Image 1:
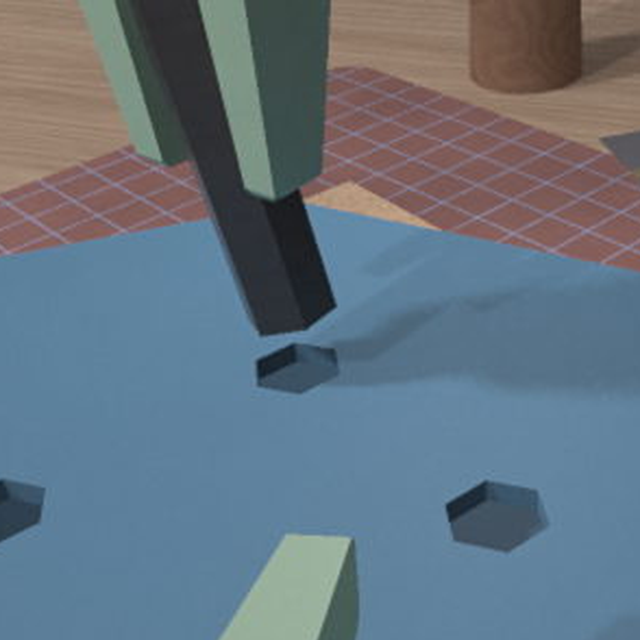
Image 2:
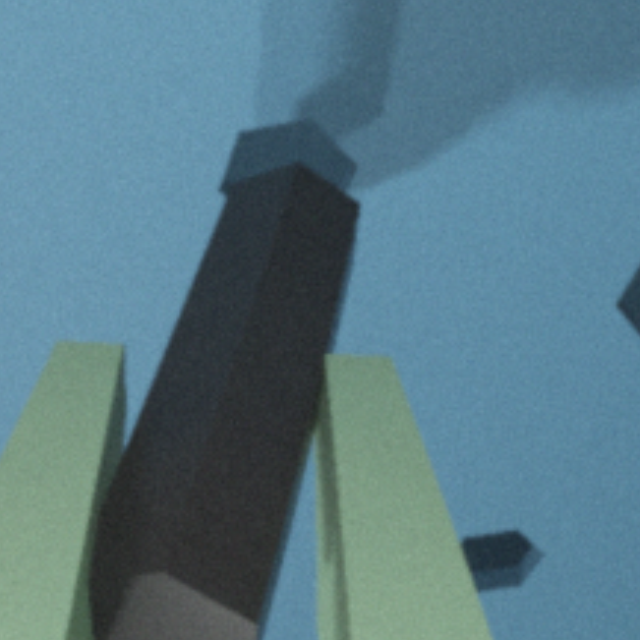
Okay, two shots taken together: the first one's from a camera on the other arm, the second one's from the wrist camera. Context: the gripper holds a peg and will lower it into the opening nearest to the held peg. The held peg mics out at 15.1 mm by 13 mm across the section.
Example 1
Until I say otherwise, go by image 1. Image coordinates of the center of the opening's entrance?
(297, 367)
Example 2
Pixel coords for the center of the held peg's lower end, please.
(292, 313)
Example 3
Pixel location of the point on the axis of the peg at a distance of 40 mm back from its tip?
(203, 57)
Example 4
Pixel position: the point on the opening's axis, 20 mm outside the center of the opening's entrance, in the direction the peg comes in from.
(277, 259)
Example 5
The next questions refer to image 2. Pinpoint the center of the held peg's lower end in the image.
(293, 223)
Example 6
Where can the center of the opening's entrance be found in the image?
(287, 178)
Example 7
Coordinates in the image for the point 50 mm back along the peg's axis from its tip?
(165, 628)
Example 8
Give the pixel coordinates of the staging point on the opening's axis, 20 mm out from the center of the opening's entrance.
(288, 287)
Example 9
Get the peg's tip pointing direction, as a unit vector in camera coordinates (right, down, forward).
[0.26, -0.63, 0.73]
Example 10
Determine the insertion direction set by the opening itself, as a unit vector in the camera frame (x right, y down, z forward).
[0.08, -0.62, 0.78]
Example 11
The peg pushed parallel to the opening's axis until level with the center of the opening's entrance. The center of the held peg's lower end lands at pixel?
(292, 172)
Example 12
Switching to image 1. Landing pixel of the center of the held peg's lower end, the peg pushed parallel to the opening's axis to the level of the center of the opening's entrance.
(302, 366)
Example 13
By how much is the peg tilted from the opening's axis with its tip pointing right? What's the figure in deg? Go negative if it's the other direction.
+8
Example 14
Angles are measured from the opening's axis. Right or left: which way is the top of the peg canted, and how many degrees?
Left, 8 degrees
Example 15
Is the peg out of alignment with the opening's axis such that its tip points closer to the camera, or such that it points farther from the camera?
closer
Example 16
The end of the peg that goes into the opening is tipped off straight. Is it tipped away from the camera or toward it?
toward
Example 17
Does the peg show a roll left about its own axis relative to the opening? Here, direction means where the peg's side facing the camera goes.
no
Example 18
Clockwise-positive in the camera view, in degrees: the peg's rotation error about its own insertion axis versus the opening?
-15°
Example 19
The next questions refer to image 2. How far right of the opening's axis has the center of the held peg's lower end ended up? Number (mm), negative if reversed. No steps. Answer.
+0.6
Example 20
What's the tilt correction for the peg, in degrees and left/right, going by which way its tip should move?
10° left
